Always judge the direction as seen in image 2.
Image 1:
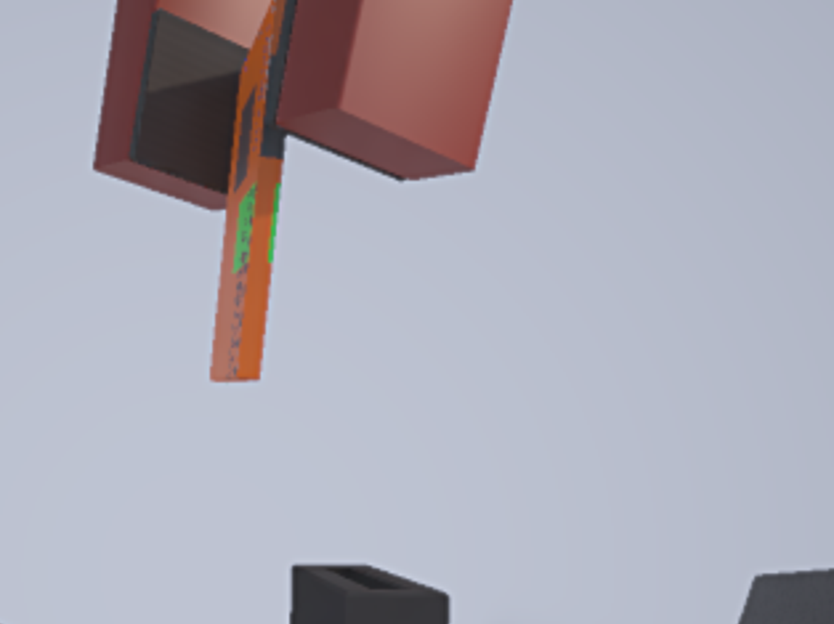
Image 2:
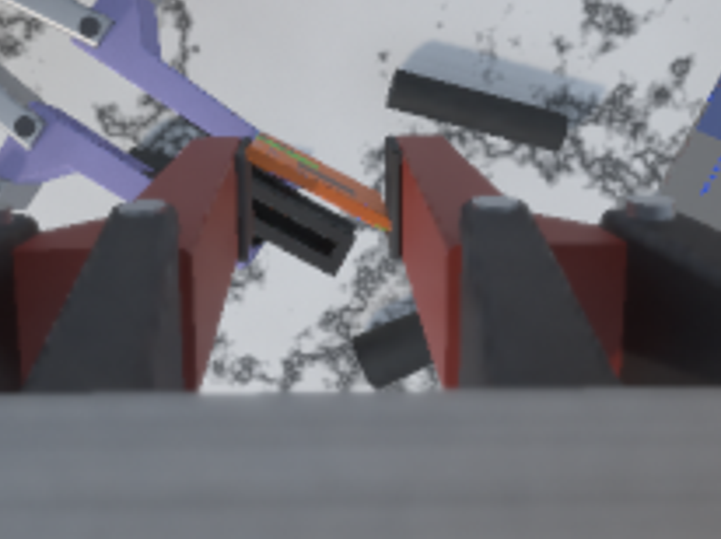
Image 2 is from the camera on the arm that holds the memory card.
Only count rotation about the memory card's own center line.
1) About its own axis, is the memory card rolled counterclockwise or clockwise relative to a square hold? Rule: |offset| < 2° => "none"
clockwise
